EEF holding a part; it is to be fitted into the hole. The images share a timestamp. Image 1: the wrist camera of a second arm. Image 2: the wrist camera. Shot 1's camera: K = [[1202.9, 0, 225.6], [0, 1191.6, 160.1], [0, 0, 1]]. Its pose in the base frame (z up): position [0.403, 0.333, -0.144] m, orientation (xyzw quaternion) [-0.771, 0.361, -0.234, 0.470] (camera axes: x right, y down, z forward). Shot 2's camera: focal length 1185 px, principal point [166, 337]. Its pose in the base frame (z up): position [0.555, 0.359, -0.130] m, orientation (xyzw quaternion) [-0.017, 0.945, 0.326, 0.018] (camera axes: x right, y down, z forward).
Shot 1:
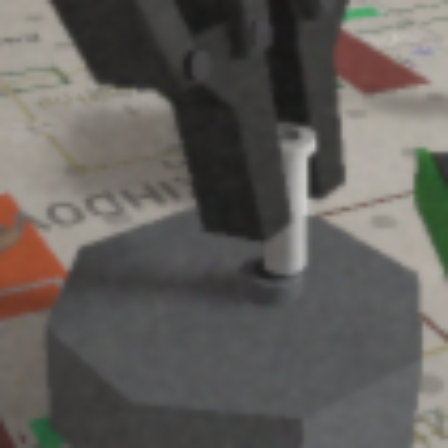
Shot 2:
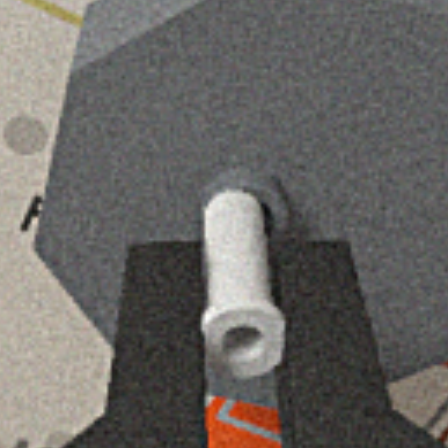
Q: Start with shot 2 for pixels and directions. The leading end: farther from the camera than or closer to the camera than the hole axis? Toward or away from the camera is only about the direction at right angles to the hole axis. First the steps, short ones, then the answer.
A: Shot 2: leading end at [233, 215], hole at [245, 223]
Shot 1: leading end at [284, 263], hole at [270, 269]
Let g be the gap along the axis, d the offset away from shot 2's camera, and s the offset to the right in shot 2
s ≈ -1.4 mm
In shot 2 it looks -1.0 mm out along the axis: 0.54 g + 0.84 d + 0.01 s = -1.0
In shot 1 it looks 1.1 mm out along the axis: 0.85 g + 0.28 d - 0.45 s = 1.1
Solving: g = 1.2 mm, d = -1.9 mm
So: Closer
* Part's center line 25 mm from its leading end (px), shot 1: [286, 138]
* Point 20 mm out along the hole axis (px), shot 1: [275, 169]
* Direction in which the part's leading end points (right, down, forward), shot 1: [0.01, 0.88, 0.47]
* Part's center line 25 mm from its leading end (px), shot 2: [243, 340]
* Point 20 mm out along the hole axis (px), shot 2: [246, 318]
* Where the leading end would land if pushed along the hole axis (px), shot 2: [233, 210]
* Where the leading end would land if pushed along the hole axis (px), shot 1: [284, 269]
